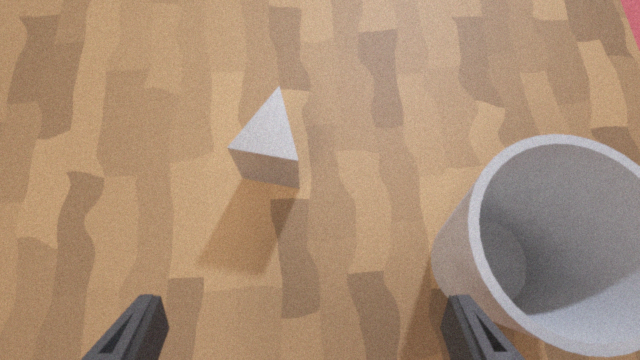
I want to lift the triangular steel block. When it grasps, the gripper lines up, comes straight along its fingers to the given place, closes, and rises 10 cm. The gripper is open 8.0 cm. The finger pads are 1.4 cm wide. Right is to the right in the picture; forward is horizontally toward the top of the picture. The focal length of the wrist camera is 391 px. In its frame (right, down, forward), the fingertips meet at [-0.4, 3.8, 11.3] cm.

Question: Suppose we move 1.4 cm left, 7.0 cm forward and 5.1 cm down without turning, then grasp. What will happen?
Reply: It's held firmly, and lifts cleanly.

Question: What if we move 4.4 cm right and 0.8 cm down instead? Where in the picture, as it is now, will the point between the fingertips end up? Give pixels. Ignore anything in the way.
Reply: [448, 311]

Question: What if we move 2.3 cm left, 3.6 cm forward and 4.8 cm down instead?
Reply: [255, 221]

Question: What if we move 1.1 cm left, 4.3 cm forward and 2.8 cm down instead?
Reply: [279, 195]

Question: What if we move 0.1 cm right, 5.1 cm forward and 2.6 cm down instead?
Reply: [311, 174]

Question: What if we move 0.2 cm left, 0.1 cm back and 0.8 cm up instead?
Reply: [299, 316]

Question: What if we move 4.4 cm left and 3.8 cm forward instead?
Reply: [166, 184]

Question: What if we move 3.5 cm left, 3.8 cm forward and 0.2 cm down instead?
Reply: [199, 185]

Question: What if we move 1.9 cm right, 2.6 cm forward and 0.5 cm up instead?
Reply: [371, 217]
